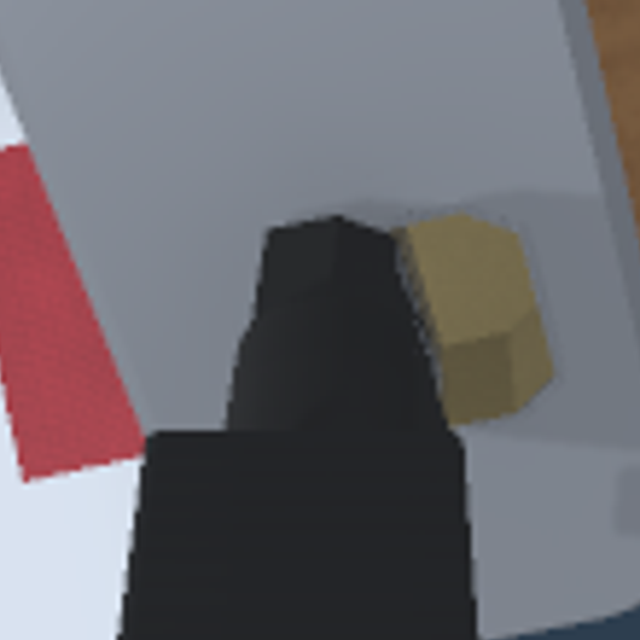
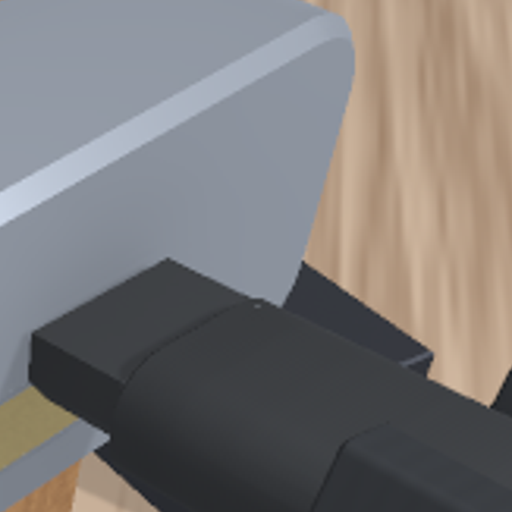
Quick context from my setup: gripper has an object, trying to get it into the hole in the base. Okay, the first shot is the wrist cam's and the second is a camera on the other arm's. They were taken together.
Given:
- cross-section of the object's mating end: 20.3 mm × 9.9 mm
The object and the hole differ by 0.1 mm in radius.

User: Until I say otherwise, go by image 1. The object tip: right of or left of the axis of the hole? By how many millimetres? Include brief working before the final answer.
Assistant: Tip at [360, 315], hole at [477, 318]
Gap along the axis ≈ 1.6 mm
Pushed straight in, it lands at [360, 304]
Its miss has a component of 116.4 px left
Scale that way ≈ 12.18 px/mm
Offset = 116.4 / 12.18 = 9.6 mm
So: 9.6 mm left

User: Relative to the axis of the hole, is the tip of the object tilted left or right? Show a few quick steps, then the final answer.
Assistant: Tip at [360, 315]
10 mm back along its center line: [353, 394]
If it were straight, that would be at [361, 386]
The difference has a component of 8.4 px left
At about 12.92 px/mm, that's 8.4 / 12.92 = 0.7 mm
Its back end leans asin(0.7 / 10) = 4° that way, so its tip points right
So: right

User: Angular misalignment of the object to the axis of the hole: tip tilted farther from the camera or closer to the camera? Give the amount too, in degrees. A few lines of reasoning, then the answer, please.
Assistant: Tip at [360, 315]
10 mm back along its center line: [353, 394]
If it were straight, that would be at [361, 386]
The difference has a component of 8.0 px farther from the camera
At about 10.56 px/mm, that's 8.0 / 10.56 = 0.8 mm
Its back end leans asin(0.8 / 10) = 5° that way, so its tip points closer to the camera
So: 5 degrees closer

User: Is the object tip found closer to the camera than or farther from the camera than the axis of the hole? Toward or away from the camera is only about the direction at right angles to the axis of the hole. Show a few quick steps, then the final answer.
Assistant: Image 1: tip at [360, 315], hole at [477, 318]
Image 2: tip at [95, 333], hole at [48, 407]
Let g be the gap along the axis, d the offset away from image 1's camera, and s the offset to the right in image 1
s ≈ -9.6 mm
In image 1 it looks -1.2 mm out along the axis: 0.55 g + 0.83 d + 0.04 s = -1.2
In image 2 it looks -0.2 mm out along the axis: 0.89 g - 0.38 d + 0.24 s = -0.2
Solving: g = 1.5 mm, d = -2.0 mm
So: closer
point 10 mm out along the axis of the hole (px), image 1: [484, 389]
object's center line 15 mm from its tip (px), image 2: [207, 392]
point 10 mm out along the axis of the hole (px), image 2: [120, 451]
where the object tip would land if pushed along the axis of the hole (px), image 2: [83, 326]

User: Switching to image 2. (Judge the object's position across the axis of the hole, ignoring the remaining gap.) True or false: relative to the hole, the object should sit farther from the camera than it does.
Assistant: True
